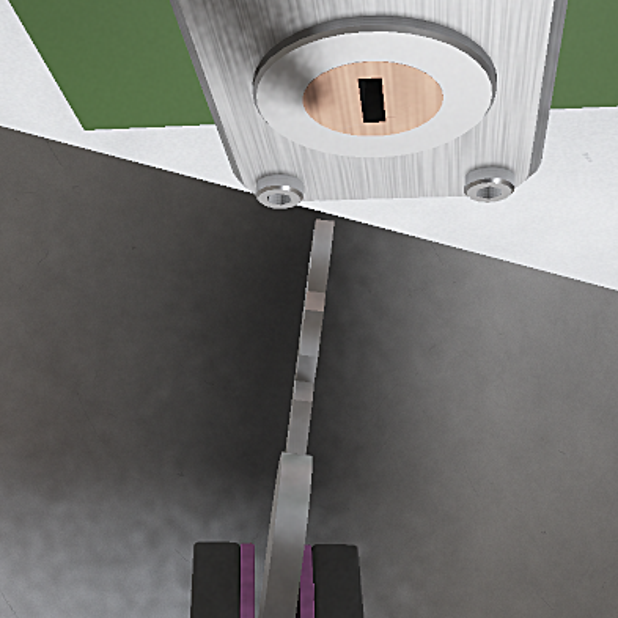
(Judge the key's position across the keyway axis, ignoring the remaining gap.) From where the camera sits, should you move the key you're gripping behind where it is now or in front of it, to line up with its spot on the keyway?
In front

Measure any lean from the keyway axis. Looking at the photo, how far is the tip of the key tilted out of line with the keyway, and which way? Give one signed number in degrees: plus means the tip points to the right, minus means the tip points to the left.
4°

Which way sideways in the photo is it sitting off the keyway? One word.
left

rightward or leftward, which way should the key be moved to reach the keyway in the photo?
rightward

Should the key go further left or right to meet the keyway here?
right

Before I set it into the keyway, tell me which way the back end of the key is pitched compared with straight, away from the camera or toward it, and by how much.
Away from the camera by 6°

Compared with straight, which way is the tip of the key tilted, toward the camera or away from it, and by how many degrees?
Toward the camera, 6°

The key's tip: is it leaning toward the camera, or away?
toward

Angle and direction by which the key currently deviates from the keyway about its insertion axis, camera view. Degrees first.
10° clockwise
